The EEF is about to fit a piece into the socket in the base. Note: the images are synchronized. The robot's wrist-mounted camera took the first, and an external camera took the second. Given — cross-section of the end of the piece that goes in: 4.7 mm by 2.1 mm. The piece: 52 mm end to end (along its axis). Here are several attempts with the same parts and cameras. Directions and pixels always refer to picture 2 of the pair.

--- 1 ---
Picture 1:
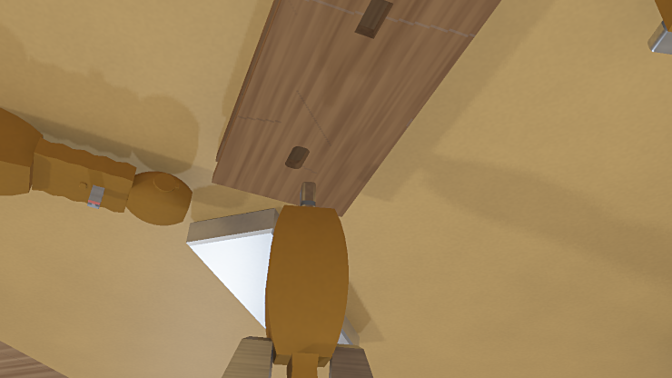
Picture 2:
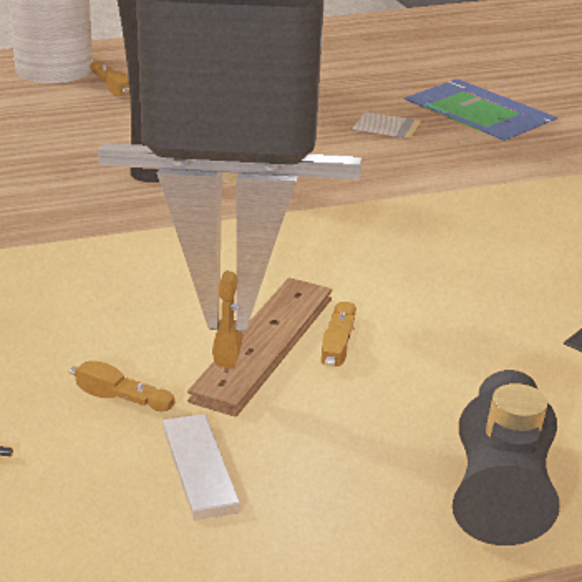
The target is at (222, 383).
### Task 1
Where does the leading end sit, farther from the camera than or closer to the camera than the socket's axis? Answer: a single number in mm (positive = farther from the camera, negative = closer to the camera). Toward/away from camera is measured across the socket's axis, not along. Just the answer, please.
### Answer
0.7

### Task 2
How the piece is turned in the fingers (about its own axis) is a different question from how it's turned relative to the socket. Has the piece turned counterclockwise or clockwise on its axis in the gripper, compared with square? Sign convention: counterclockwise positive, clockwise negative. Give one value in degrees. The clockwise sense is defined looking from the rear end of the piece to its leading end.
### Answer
-4

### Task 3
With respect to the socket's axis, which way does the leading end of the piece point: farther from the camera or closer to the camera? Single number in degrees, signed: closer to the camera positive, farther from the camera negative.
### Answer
-12
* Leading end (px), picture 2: (227, 369)
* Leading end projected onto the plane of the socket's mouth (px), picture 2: (227, 382)

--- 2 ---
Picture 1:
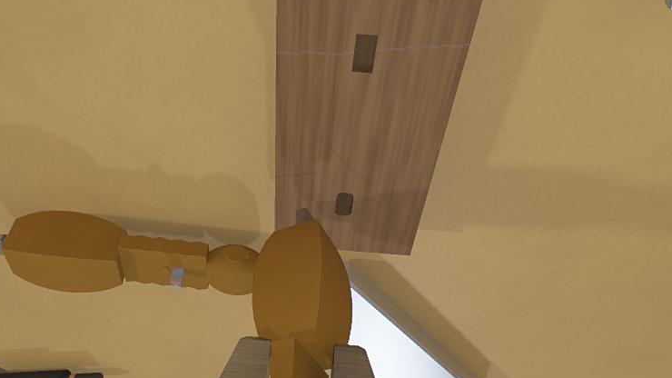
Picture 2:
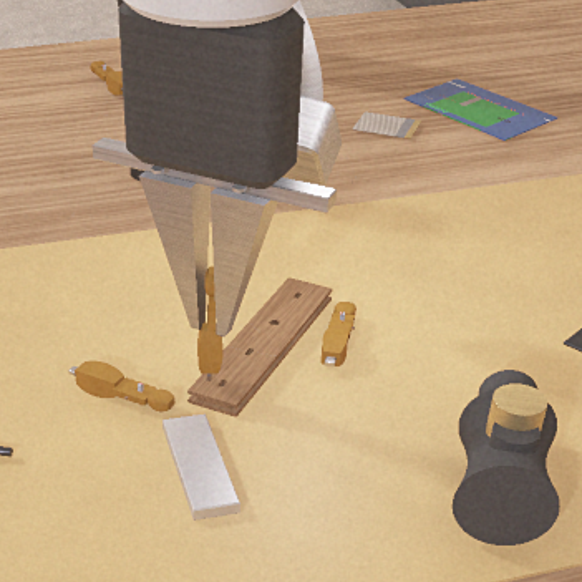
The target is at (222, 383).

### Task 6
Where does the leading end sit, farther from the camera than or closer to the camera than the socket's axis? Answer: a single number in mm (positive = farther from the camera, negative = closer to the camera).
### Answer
1.1

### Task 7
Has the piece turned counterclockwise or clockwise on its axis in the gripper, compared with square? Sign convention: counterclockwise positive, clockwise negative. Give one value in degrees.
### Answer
28

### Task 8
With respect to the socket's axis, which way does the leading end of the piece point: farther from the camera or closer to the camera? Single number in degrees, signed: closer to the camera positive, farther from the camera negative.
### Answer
0
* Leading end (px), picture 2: (208, 378)
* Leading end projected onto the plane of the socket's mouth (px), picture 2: (208, 381)

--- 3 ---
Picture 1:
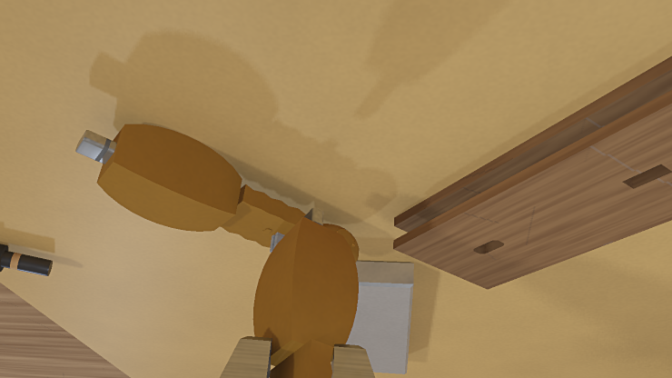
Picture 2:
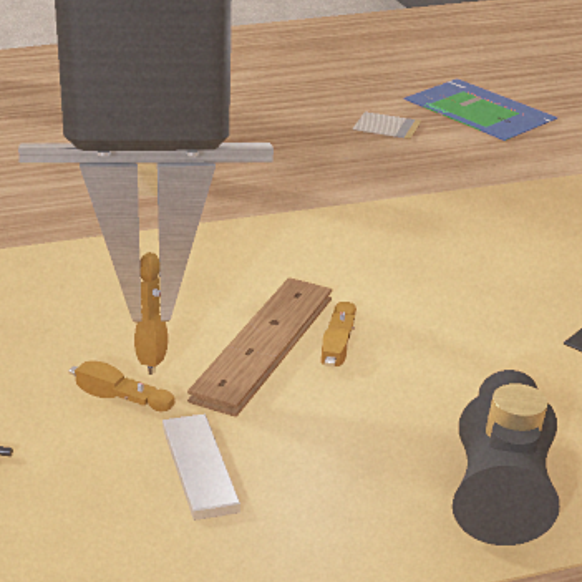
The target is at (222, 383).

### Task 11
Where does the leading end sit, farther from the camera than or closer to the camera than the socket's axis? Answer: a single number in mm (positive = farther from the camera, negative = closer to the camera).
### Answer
5.9

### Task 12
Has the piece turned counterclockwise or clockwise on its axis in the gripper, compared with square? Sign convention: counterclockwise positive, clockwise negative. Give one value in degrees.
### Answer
-30

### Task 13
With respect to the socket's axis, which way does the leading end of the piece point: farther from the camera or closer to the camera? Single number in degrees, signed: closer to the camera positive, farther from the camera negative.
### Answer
11
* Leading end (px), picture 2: (152, 372)
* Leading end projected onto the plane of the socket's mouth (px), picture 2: (152, 376)

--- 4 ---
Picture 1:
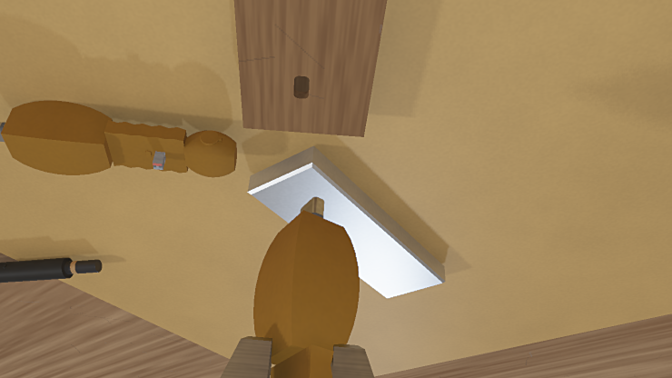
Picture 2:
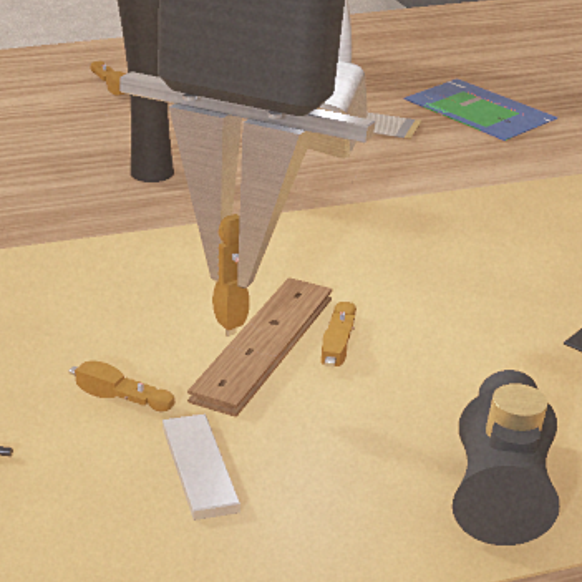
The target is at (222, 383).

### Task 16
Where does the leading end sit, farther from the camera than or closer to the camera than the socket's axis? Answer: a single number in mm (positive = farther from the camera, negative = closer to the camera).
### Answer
-1.6

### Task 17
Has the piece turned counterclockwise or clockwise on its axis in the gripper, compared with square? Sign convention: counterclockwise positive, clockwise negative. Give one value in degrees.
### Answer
-30

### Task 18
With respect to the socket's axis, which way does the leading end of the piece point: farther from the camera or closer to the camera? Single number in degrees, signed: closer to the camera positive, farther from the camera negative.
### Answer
0
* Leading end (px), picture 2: (230, 334)
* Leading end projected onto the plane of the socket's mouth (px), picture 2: (229, 385)
